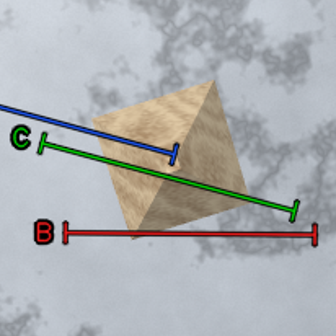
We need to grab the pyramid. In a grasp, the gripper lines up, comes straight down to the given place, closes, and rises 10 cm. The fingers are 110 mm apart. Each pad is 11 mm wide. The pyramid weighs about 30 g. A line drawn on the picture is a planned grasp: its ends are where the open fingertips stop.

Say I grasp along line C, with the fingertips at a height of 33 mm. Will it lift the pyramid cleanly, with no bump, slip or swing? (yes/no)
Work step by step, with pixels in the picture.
Open fingertips: (42, 143) and (294, 211)
Way in: clear.
The fingers overlap it by 6 mm from their tips.
They meet a corner or a slope.
That's too steep for friction to hold.
Answer: no
